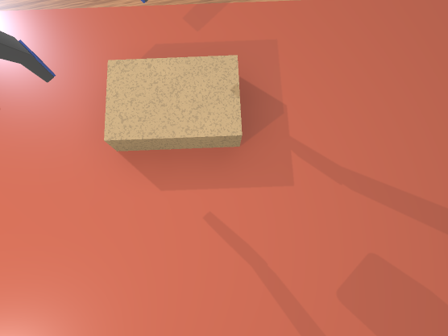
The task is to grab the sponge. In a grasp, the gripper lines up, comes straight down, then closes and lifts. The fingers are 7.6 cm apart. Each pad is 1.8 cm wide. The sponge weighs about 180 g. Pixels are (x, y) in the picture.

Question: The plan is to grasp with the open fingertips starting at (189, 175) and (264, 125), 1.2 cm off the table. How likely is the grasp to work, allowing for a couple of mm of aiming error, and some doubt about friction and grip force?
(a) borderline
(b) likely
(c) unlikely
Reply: c
